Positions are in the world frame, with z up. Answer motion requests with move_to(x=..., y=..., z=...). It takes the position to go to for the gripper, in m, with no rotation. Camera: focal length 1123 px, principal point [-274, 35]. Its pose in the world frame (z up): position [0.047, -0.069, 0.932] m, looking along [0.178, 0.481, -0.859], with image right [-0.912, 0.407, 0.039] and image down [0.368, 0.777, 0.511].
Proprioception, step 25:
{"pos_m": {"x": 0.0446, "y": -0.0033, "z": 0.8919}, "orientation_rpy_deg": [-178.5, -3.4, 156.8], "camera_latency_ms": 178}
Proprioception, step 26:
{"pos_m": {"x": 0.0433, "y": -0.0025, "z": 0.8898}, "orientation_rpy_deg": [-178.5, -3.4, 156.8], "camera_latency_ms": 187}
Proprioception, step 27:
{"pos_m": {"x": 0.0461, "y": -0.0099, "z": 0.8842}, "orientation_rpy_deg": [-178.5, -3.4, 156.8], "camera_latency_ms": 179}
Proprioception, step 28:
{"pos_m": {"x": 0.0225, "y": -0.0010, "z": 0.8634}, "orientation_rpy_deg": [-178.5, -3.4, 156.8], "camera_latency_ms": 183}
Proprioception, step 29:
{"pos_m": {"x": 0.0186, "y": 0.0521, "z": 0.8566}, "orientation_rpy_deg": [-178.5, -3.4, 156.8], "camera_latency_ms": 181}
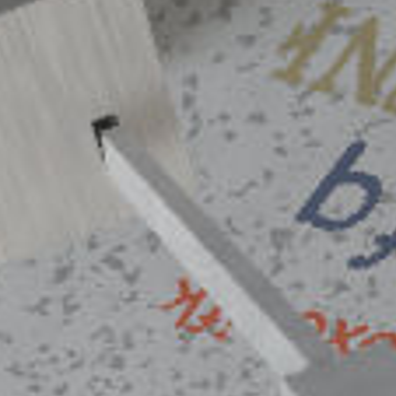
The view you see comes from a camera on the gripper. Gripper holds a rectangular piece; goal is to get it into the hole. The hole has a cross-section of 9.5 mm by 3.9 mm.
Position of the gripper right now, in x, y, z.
{"x": 0.0186, "y": 0.0521, "z": 0.8566}
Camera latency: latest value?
181 ms
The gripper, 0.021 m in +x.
move_to(x=0.0396, y=0.0521, z=0.8566)
